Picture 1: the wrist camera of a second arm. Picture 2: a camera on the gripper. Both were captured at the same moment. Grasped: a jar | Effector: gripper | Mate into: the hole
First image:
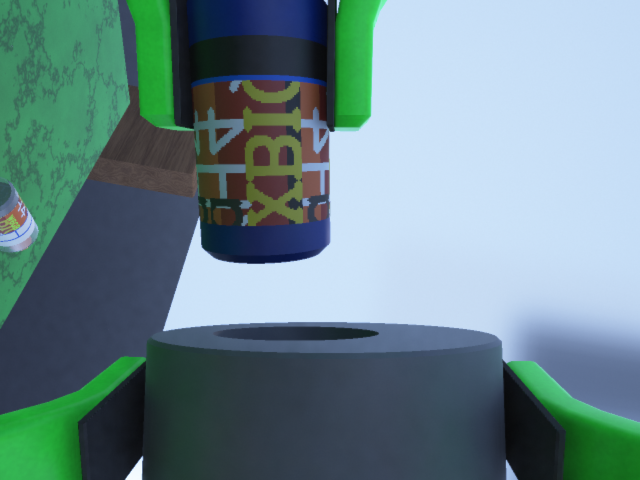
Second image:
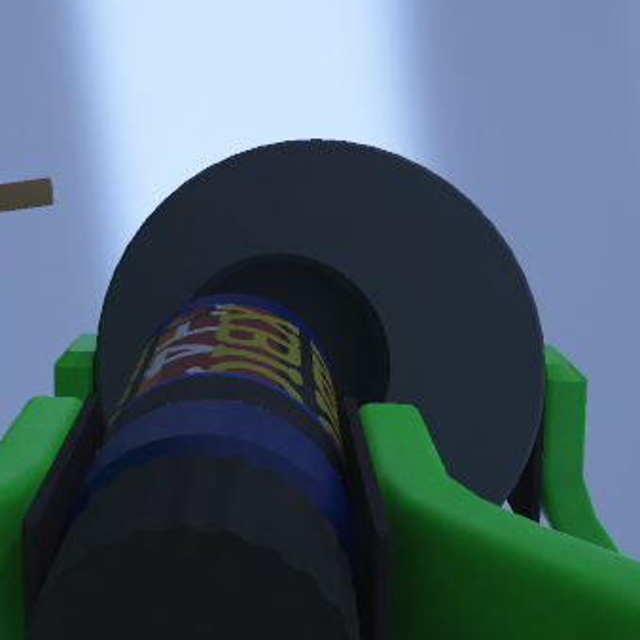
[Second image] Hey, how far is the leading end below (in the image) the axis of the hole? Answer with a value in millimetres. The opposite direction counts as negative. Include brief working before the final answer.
Leading end at [234, 383], hole at [279, 363]
Gap along the axis ≈ 16.9 mm
Pushed straight in, it lands at [239, 374]
Its miss has a component of 11.3 px toward the bottom of the picture
Scale that way ≈ 6.45 px/mm
Offset = 11.3 / 6.45 = 1.8 mm
So: +1.8
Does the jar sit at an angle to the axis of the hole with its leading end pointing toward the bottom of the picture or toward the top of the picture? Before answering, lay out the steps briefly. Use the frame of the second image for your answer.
Leading end at [234, 383]
50 mm back along its center line: [204, 591]
If it were straight, that would be at [208, 429]
The difference has a component of 166.9 px toward the bottom of the picture
At about 12.13 px/mm, that's 166.9 / 12.13 = 13.8 mm
Its back end leans asin(13.8 / 50) = 16° that way, so its leading end points toward the top of the picture
So: up
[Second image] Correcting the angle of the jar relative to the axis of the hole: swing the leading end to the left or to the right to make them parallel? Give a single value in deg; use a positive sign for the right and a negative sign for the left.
-1
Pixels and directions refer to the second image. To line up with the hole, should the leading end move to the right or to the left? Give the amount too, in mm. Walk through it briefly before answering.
Leading end at [234, 383], hole at [279, 363]
Gap along the axis ≈ 16.9 mm
Pushed straight in, it lands at [239, 374]
Its miss has a component of 39.6 px to the left
Scale that way ≈ 6.33 px/mm
Offset = 39.6 / 6.33 = 6.3 mm
So: 6.3 mm right
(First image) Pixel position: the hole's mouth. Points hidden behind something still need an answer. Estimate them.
[296, 332]
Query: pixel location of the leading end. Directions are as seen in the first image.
[267, 252]
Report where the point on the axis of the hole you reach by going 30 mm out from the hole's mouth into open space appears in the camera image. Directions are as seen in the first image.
[297, 192]
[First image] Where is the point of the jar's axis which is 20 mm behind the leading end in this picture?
[263, 156]
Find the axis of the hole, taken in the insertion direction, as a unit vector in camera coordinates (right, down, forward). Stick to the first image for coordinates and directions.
[0.00, 1.00, -0.10]
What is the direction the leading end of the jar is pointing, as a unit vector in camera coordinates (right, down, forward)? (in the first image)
[0.01, 0.98, 0.18]
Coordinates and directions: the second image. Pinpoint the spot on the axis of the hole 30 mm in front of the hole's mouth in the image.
[279, 377]
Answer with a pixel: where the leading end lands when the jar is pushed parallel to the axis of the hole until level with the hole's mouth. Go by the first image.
[265, 332]
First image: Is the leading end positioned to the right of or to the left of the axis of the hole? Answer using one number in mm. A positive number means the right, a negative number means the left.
-6.4
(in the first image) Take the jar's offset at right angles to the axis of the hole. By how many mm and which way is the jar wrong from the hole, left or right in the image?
6.4 mm left
